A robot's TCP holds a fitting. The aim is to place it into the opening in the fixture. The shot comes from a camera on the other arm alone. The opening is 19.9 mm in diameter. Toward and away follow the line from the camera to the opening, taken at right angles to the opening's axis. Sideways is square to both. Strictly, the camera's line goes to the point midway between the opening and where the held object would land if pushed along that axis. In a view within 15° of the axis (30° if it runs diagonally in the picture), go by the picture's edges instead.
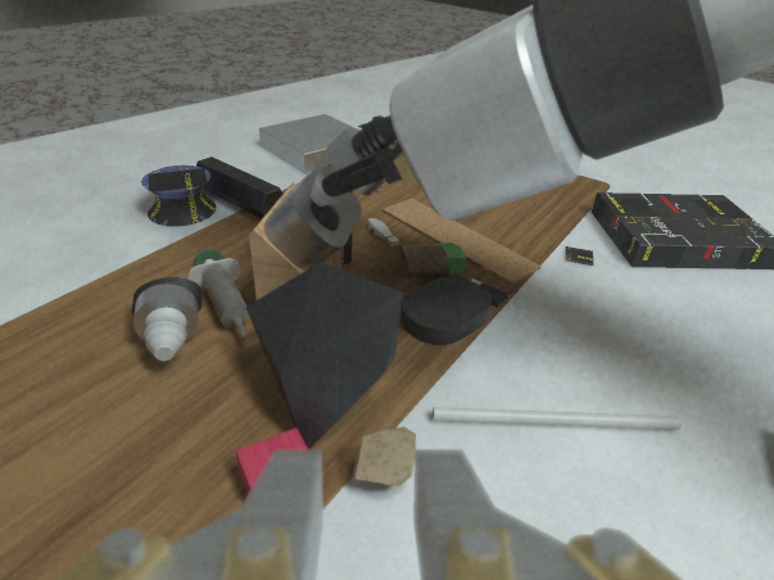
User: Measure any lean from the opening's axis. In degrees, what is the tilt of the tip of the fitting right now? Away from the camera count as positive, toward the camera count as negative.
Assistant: -8°
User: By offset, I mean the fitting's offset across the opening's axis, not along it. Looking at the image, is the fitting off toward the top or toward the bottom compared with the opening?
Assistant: It's off toward the top of the image.
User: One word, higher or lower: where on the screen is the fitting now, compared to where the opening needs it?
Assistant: higher
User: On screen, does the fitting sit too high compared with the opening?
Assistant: Yes
